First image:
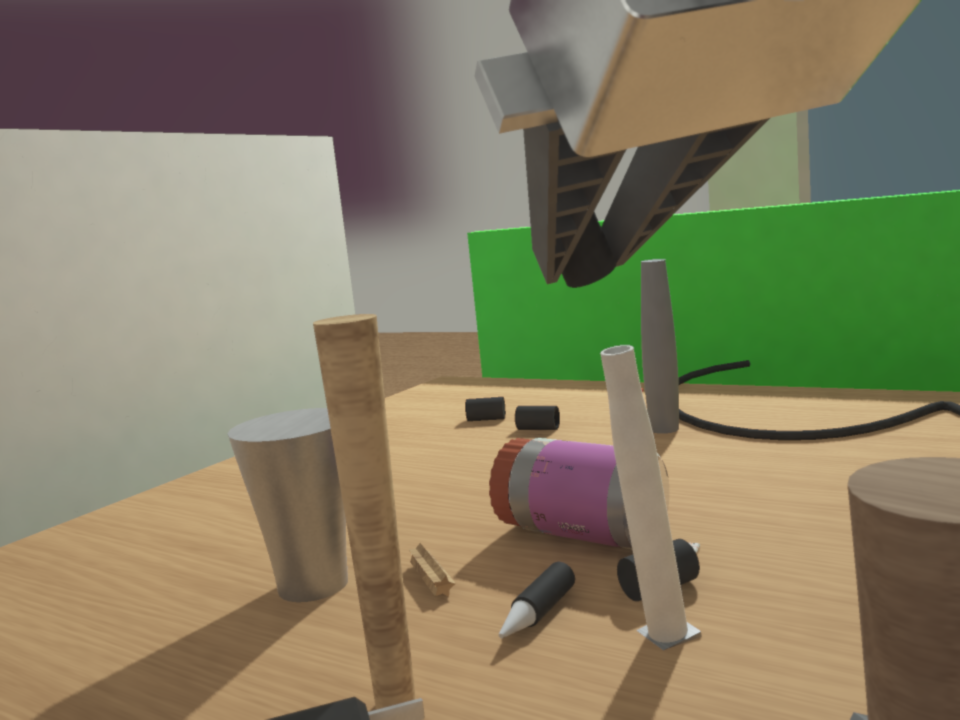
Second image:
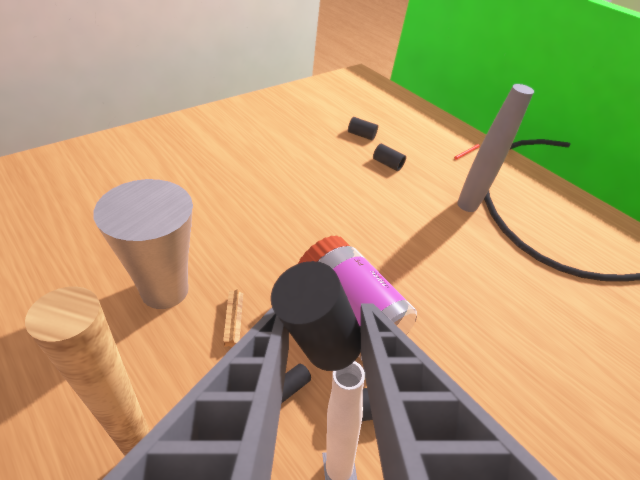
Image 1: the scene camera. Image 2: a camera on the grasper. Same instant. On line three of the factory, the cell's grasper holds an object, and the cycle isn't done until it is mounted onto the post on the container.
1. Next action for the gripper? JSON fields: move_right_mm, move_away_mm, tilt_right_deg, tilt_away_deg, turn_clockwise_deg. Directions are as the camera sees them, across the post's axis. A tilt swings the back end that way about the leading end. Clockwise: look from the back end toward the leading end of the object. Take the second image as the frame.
{"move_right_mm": 5.6, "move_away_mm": 4.5, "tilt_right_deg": 15, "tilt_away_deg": 6, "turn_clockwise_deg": 0}
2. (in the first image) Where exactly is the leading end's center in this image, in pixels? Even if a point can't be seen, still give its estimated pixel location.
(591, 274)
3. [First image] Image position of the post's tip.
(616, 350)
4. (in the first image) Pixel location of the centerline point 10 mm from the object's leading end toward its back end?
(580, 249)
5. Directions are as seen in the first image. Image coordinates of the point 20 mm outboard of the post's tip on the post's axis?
(606, 296)
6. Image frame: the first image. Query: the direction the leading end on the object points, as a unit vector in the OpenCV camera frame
[0.42, 0.84, 0.35]
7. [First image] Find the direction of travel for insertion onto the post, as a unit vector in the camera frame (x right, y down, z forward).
[0.21, 0.95, 0.22]
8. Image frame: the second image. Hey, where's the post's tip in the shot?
(348, 374)
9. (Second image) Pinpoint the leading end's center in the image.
(334, 342)
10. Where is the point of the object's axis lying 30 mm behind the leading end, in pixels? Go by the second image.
(305, 292)
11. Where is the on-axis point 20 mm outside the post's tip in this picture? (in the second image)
(351, 346)
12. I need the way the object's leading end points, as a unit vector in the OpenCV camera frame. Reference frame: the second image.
[0.27, 0.60, 0.75]
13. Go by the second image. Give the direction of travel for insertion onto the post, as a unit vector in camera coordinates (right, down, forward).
[0.01, 0.68, 0.73]
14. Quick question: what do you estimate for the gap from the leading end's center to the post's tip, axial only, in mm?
30 mm
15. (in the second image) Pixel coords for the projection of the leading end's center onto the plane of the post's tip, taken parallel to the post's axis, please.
(332, 384)
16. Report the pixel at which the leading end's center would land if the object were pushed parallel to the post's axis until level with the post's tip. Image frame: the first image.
(606, 356)
